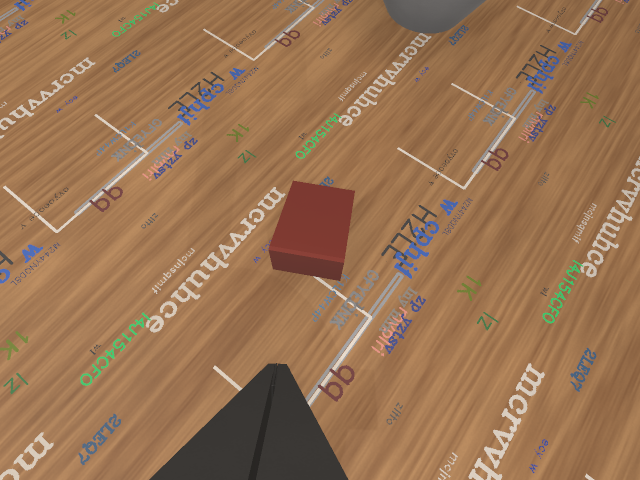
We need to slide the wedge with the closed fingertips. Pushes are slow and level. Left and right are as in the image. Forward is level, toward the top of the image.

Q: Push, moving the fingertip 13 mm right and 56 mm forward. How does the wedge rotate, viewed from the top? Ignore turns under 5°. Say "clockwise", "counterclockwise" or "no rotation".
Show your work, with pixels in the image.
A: The push goes from (277, 373) to (309, 251).
In the image, it goes mostly up.
The center of mass is at (313, 234).
The push's line passes through the center of mass.
Pushing up, through the center of mass, slides it with almost no turn.
Answer: no rotation
